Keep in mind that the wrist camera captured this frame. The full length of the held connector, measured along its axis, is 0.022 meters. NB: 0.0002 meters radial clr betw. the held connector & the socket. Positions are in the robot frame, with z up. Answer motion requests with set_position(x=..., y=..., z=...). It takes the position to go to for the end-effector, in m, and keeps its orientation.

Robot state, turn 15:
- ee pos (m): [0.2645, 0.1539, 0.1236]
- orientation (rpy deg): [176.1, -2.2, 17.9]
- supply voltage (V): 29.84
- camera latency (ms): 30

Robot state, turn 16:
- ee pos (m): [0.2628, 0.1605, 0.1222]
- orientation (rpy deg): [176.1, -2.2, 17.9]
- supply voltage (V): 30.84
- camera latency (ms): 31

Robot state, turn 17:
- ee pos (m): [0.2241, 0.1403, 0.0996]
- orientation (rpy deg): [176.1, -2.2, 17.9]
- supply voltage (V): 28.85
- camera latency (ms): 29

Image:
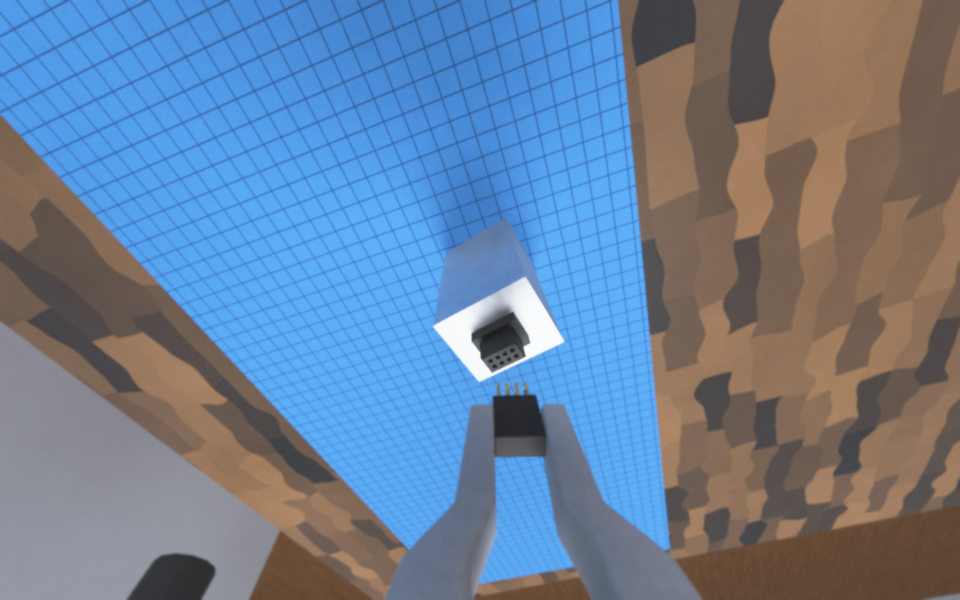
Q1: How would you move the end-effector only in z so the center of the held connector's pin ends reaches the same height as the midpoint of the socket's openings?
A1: set_position(x=0.2241, y=0.1403, z=0.0886)
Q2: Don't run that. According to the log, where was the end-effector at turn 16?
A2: [0.2628, 0.1605, 0.1222]
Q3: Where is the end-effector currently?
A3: [0.2241, 0.1403, 0.0996]
